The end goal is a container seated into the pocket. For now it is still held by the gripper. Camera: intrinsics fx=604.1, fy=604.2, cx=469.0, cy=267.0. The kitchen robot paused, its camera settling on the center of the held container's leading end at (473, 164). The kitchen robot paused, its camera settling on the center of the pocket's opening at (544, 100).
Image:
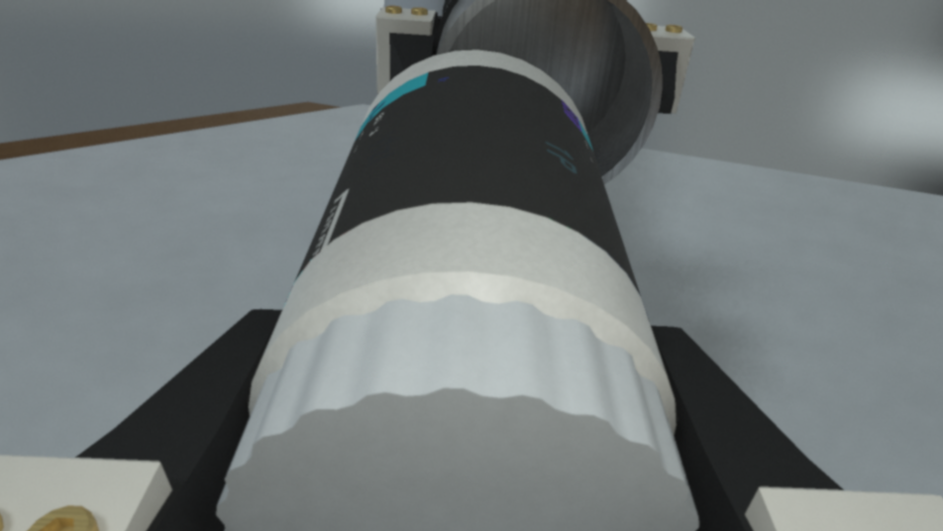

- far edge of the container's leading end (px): (488, 250)
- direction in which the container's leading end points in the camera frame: [0.02, -0.59, 0.81]
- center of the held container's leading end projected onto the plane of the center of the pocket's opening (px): (473, 125)
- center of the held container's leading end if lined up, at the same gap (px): (556, 135)

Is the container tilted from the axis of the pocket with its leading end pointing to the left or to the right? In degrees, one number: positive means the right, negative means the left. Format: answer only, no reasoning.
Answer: +1

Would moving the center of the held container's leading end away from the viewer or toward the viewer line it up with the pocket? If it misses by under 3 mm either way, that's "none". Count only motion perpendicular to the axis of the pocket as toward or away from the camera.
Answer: toward

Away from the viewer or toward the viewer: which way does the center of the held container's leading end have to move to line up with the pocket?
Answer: toward

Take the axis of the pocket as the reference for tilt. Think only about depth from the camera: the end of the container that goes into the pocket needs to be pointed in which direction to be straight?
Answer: Away from the camera

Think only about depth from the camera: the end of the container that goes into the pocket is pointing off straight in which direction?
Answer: Toward the camera
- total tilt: 4°
